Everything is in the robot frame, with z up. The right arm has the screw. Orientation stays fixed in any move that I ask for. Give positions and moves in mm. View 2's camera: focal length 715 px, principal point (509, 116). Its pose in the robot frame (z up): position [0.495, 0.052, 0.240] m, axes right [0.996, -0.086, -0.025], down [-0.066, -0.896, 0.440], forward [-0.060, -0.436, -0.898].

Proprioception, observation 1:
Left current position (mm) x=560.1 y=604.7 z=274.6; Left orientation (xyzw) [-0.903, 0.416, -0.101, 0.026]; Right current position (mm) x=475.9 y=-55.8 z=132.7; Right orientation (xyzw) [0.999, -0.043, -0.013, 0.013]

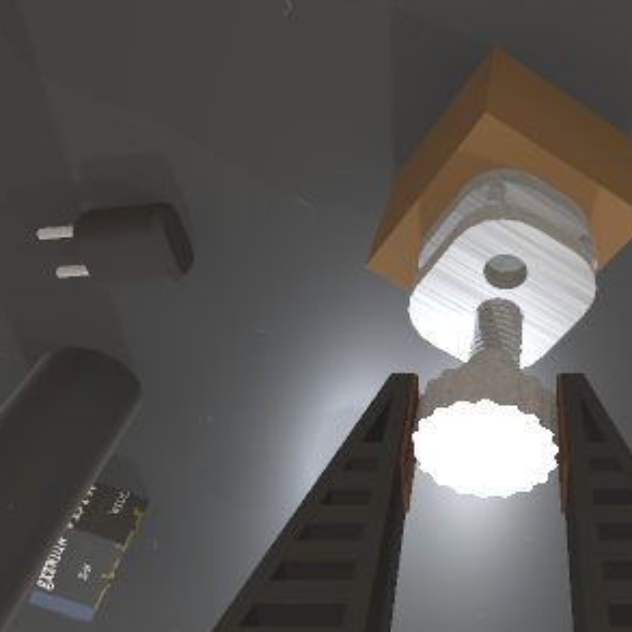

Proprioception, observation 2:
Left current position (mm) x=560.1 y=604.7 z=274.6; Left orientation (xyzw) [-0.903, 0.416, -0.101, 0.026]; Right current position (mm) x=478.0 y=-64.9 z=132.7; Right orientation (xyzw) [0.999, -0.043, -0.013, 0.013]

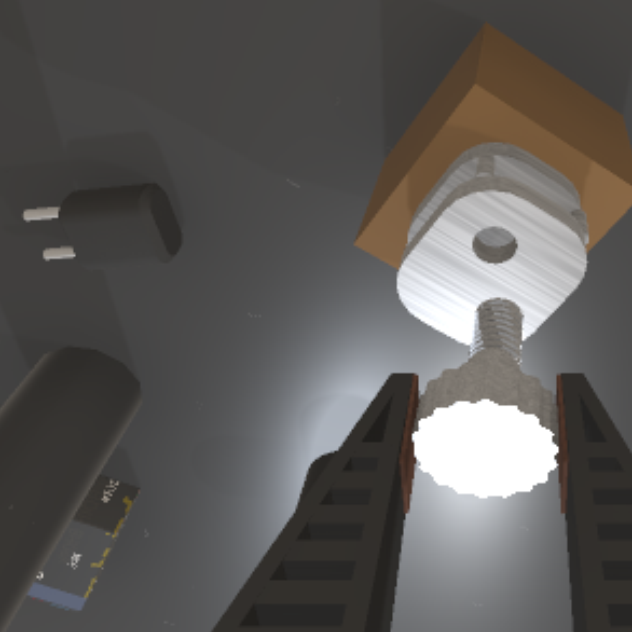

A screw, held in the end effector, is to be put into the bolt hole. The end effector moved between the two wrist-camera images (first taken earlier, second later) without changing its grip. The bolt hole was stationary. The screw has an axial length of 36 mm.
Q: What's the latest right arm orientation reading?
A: [0.999, -0.043, -0.013, 0.013]
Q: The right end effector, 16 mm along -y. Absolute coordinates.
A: x=478.0 y=-80.9 z=132.7
